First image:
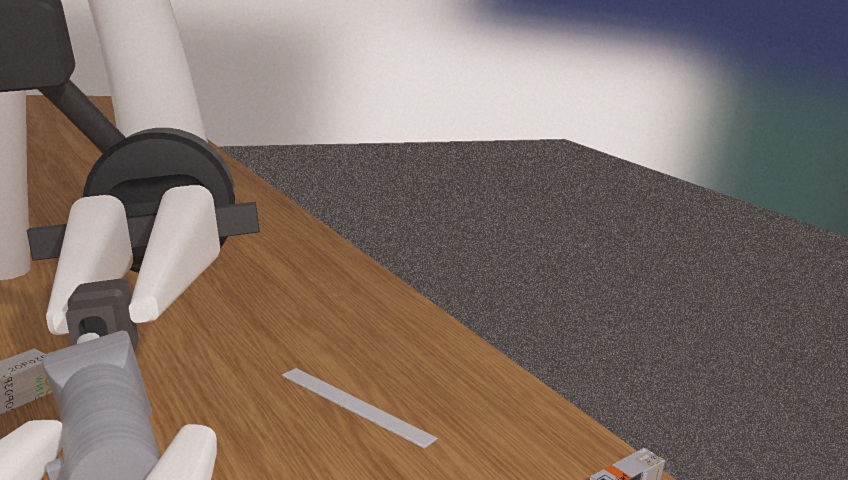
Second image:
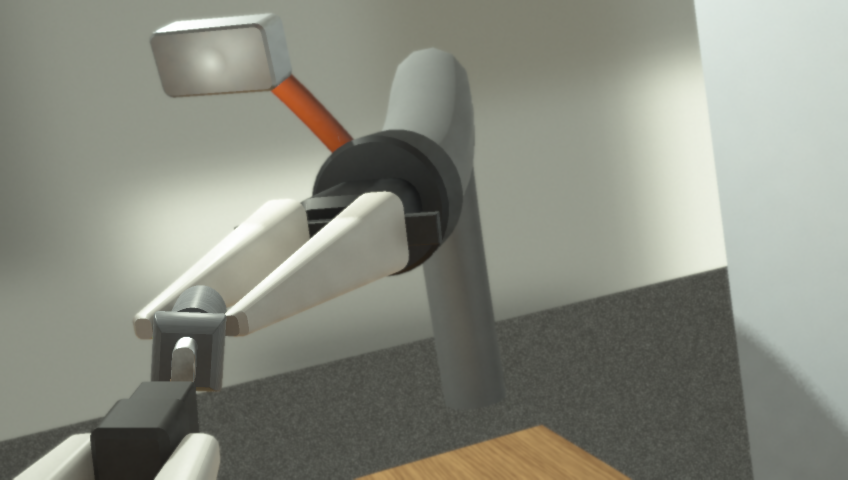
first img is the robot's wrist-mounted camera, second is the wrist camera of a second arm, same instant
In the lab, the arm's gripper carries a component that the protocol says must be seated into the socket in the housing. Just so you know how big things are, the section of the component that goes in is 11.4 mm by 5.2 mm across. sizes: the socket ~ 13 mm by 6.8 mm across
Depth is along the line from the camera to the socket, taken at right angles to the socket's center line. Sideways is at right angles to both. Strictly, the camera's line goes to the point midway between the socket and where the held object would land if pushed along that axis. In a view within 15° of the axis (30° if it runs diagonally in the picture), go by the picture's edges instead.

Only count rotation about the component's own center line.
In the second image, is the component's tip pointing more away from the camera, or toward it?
Toward
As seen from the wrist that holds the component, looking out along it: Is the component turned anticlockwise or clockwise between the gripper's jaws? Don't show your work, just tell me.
Anticlockwise
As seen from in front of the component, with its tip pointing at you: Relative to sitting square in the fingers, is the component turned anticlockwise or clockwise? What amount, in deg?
11° clockwise
